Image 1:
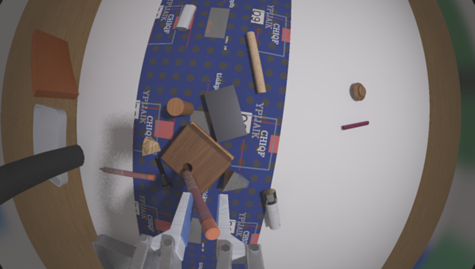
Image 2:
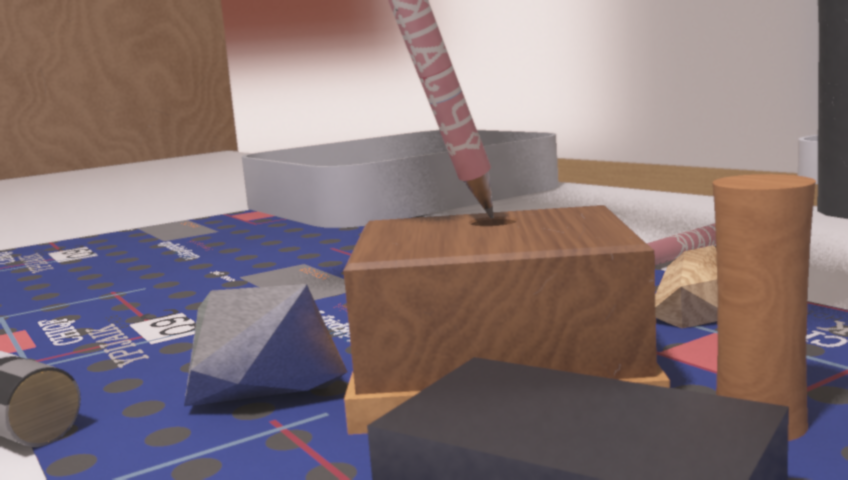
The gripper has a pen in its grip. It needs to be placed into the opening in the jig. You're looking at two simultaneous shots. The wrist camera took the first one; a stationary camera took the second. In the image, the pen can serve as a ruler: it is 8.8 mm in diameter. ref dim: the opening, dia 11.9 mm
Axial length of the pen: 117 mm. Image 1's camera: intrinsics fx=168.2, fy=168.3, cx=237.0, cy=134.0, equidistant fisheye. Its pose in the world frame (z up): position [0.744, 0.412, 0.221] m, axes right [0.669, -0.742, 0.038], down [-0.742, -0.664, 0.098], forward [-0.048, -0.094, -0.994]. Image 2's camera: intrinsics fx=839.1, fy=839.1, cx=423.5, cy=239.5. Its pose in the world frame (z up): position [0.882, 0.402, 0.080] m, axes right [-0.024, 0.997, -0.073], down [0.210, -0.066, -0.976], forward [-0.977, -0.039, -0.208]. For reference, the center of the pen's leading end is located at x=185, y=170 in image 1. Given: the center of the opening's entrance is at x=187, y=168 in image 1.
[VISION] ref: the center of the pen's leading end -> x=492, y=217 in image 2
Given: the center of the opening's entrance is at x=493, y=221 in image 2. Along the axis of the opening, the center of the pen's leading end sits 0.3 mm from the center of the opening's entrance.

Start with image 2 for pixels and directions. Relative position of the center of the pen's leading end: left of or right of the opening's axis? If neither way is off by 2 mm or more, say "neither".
neither
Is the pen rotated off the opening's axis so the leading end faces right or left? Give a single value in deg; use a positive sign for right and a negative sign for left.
+16.2
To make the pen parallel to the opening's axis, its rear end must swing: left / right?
Right
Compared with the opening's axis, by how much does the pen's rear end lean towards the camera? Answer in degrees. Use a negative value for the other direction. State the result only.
+14.5
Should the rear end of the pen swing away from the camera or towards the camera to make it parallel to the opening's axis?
Away
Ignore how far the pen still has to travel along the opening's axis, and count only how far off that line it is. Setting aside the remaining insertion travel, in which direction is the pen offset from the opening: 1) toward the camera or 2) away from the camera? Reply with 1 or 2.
2
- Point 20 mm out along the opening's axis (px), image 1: x=182, y=173
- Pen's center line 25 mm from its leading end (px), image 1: x=188, y=177
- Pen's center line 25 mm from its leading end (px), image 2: x=459, y=132
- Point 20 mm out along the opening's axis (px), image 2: x=489, y=144
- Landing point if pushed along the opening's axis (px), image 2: x=492, y=219
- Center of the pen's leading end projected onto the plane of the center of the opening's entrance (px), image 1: x=185, y=170
